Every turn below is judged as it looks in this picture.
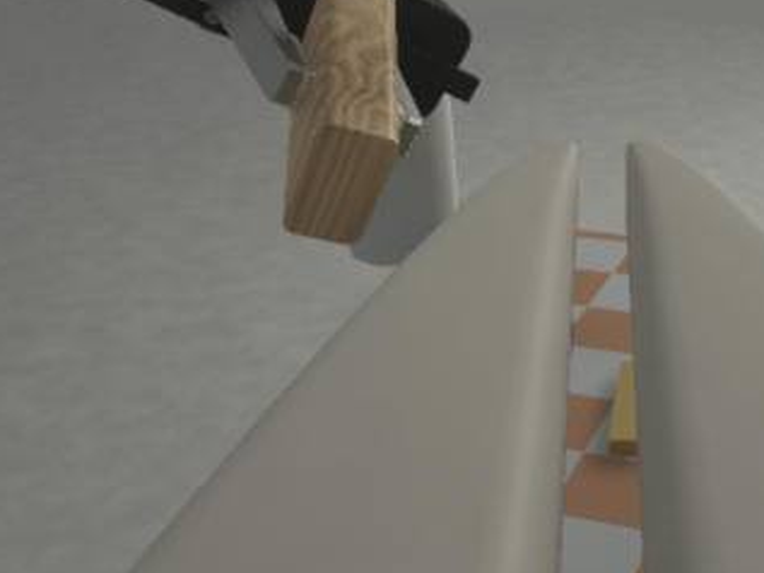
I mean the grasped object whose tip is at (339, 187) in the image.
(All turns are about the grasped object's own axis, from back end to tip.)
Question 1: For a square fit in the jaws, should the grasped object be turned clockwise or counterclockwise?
clockwise

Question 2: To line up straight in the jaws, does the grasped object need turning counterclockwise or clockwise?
clockwise
